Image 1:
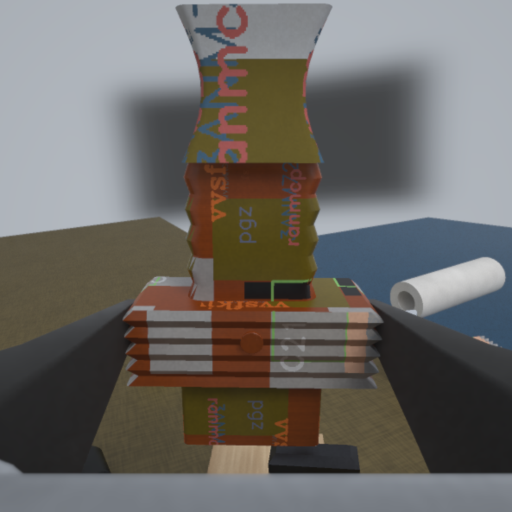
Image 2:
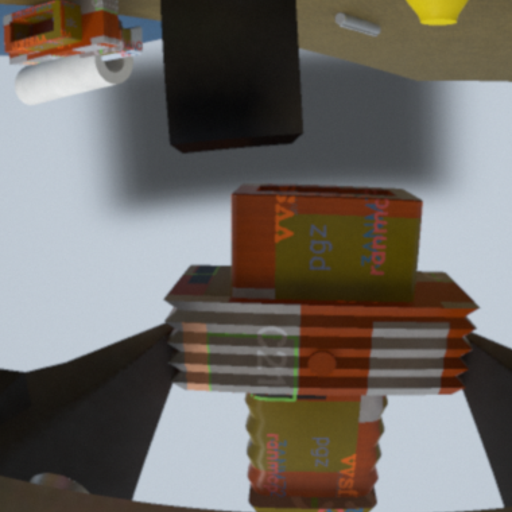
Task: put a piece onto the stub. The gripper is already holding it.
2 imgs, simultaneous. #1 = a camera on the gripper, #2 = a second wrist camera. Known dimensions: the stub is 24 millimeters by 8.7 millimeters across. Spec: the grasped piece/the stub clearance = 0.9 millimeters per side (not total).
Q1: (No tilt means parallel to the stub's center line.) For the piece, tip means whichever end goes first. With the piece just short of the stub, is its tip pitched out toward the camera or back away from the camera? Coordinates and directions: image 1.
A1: Back away from the camera
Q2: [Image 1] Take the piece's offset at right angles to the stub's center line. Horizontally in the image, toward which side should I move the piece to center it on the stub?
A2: The right.
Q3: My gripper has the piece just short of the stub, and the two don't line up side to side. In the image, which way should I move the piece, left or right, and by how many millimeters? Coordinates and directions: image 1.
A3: Right, 16.2 mm
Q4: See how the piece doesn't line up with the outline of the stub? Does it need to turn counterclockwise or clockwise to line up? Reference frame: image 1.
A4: clockwise
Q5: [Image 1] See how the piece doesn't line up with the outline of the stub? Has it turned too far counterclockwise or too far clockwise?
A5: counterclockwise
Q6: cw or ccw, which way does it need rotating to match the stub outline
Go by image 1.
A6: cw
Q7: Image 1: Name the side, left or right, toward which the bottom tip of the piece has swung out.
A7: left
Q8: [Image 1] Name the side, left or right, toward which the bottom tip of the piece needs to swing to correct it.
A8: right
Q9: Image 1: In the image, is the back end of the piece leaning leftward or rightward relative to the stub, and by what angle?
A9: Rightward, 5°
